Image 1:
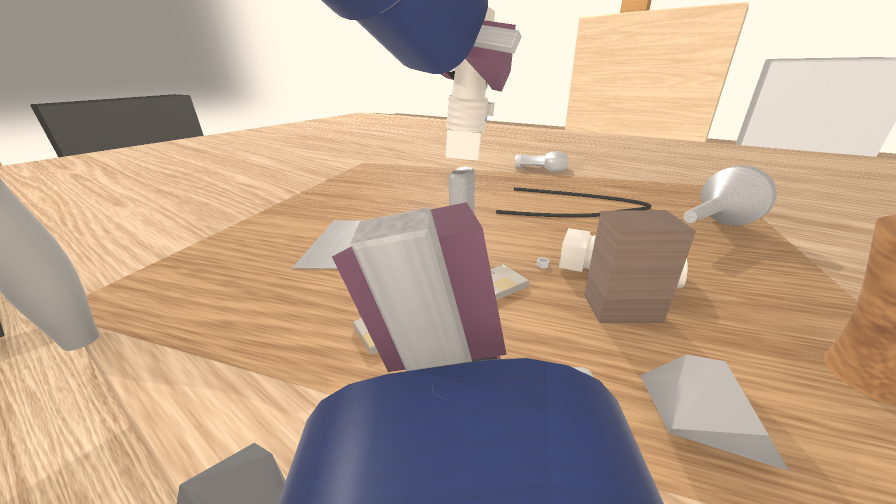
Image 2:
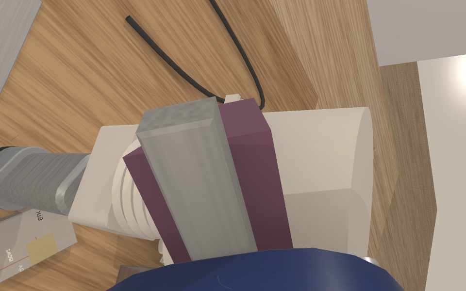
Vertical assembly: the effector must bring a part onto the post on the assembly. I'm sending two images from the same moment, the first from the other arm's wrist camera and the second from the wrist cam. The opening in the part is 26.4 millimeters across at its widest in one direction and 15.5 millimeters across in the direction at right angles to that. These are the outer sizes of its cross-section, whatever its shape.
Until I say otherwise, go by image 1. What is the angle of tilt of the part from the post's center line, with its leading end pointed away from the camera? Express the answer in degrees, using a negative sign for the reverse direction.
-1
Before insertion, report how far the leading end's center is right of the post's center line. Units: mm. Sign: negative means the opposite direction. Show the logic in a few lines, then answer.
Leading end at [463, 154], post at [461, 170]
Gap along the axis ≈ 11.0 mm
Pushed straight on, it lands at [463, 169]
Its miss has a component of 1.4 px right
Scale that way ≈ 1.38 px/mm
Offset = 1.4 / 1.38 = 1.0 mm
So: +1.0
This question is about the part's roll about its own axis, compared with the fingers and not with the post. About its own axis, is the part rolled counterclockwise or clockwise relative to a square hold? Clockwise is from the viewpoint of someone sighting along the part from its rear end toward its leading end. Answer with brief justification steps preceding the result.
Across its leading end, its midline runs from [447, 152] to [478, 155]
Square in the fingers, that would run from [450, 151] to [476, 157]
So it's rolled about 31° counterclockwise
So: Counterclockwise
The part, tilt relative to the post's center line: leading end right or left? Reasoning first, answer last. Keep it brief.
Leading end at [463, 154]
50 mm back along its center line: [470, 76]
If it were straight, that would be at [463, 76]
The difference has a component of 7.3 px right
At about 1.55 px/mm, that's 7.3 / 1.55 = 4.7 mm
Its rear end leans asin(4.7 / 50) = 5° that way, so its leading end points left
So: Left
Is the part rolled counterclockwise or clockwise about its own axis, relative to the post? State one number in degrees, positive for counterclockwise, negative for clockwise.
+20
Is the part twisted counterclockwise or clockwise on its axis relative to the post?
Counterclockwise
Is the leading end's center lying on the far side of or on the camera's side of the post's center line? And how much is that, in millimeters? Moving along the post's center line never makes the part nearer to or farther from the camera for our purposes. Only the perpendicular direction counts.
2.3 mm to the far side
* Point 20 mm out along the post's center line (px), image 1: [461, 142]
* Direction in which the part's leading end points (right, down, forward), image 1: [-0.07, 0.89, 0.45]
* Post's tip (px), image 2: [88, 184]
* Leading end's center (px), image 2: [110, 180]
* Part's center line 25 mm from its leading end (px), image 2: [163, 184]
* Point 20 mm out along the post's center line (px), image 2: [121, 187]
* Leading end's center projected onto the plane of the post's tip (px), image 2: [92, 179]
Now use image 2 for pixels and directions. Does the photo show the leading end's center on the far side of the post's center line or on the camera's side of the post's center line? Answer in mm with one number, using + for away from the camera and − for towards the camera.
+1.4
